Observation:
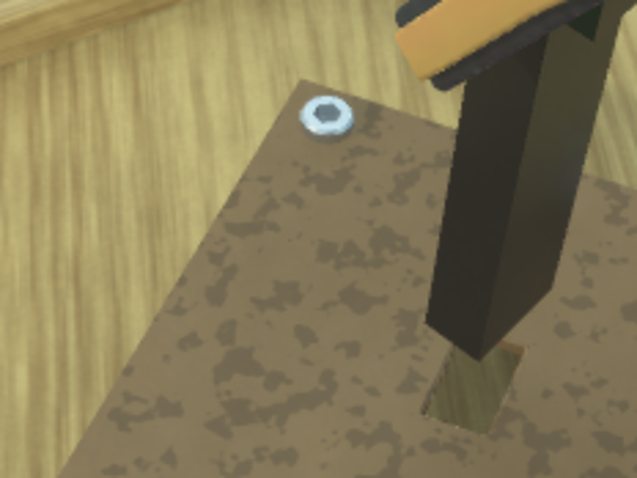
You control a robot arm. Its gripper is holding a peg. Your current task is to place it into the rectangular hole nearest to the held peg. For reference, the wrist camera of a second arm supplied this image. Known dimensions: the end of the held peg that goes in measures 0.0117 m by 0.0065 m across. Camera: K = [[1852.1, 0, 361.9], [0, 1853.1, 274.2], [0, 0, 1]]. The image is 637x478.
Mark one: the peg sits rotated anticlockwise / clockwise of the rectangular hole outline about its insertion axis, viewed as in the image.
clockwise
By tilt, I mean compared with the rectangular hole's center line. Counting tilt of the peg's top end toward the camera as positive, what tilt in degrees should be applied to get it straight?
-2°
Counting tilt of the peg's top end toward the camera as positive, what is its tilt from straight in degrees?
2°
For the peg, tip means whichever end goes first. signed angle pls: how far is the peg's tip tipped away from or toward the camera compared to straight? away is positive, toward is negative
+2°
